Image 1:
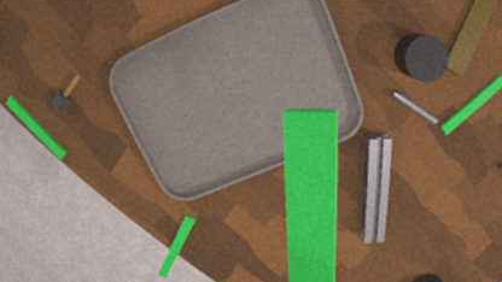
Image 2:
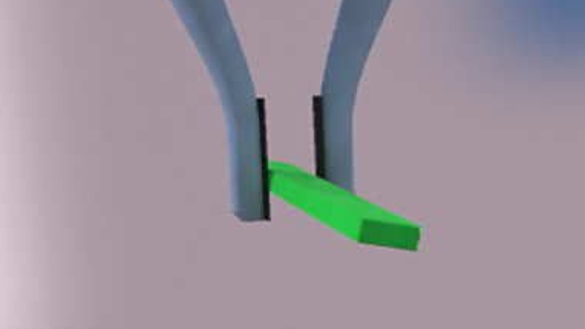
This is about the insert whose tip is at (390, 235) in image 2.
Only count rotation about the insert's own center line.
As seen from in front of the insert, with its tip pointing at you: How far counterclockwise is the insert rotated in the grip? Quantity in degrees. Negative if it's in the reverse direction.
-13
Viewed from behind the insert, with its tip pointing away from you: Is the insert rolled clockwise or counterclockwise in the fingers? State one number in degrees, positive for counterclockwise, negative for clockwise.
+13
